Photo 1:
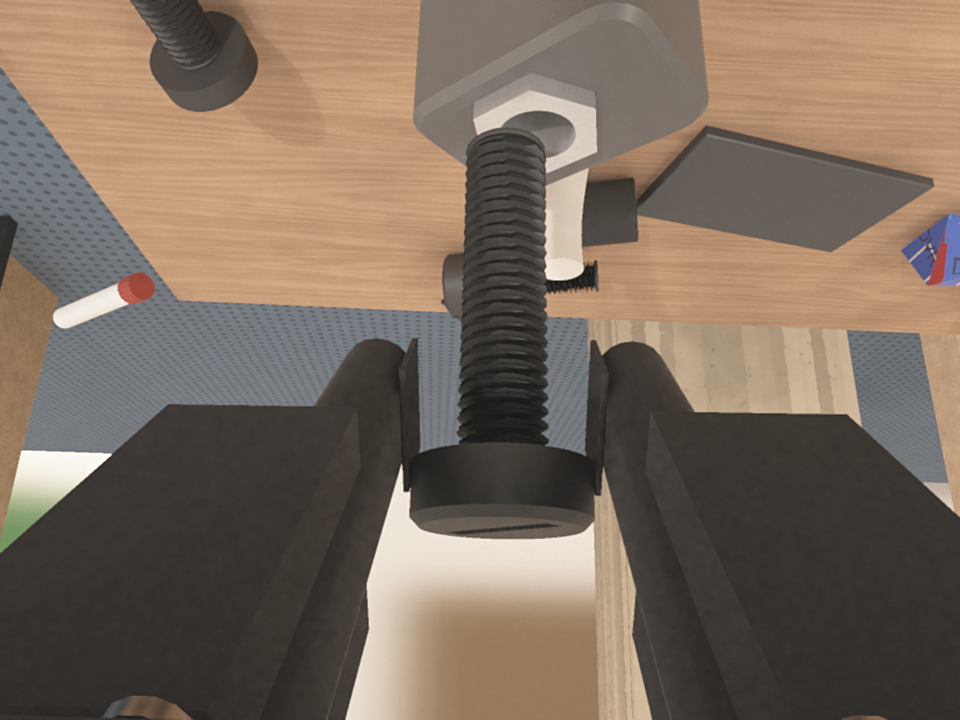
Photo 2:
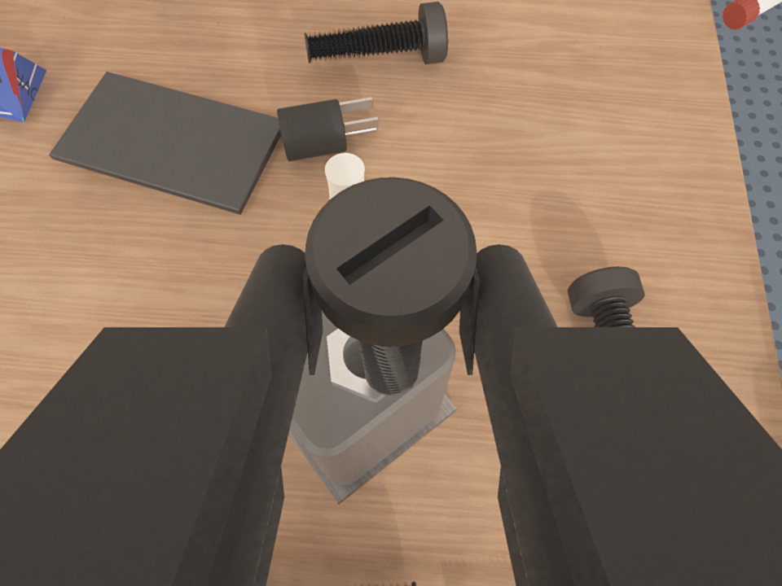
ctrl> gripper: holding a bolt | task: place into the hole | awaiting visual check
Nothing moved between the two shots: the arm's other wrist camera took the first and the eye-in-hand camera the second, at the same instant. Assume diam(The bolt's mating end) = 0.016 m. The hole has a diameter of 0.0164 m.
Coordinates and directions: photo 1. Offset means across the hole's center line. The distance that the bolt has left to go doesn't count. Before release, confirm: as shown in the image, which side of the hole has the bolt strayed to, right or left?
Left

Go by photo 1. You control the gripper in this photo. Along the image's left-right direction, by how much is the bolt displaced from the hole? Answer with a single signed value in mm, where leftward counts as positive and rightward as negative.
+6 mm

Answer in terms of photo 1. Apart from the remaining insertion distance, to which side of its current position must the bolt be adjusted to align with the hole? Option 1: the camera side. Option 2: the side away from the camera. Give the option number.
2
